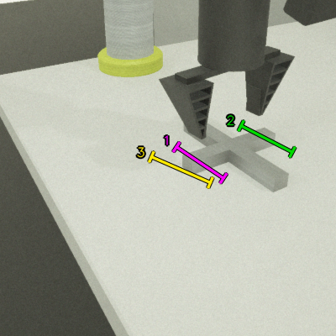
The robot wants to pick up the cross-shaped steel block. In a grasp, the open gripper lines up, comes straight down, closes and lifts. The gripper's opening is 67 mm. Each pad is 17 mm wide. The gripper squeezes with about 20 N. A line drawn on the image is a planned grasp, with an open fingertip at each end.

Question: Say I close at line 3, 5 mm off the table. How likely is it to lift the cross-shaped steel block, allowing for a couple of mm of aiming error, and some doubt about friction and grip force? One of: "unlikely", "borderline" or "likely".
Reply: unlikely
